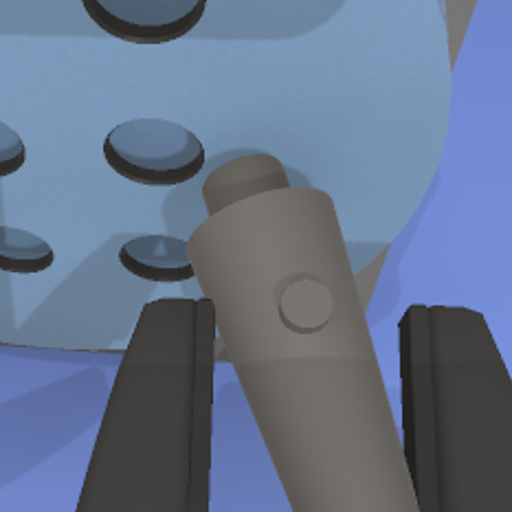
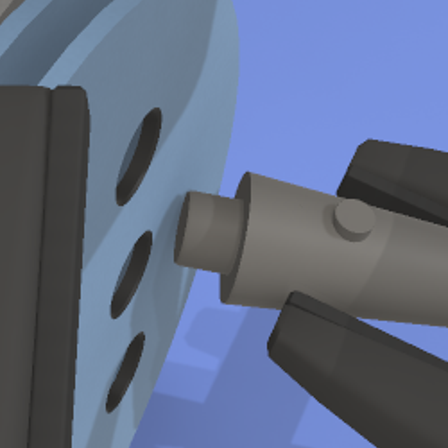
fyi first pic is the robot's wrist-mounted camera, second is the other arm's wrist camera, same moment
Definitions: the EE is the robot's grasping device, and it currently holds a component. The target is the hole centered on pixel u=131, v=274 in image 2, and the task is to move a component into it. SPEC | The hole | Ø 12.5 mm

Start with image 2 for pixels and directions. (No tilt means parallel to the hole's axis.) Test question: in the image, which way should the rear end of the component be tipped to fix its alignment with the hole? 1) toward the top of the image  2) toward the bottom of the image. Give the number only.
2

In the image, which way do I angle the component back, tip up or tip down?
Tip up

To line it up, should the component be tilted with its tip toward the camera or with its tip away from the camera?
Tilt it 19° with its tip away from the camera.

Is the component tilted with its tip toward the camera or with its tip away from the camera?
It's tilted 19° with its tip toward the camera.

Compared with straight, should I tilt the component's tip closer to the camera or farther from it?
Farther from the camera.

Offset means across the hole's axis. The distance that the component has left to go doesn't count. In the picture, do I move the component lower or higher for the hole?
Move it lower in the picture.

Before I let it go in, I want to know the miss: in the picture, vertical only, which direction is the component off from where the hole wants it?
Up

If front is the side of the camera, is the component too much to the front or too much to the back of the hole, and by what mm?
Too much to the back, 8 mm.

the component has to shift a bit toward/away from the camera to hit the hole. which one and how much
toward, 8 mm
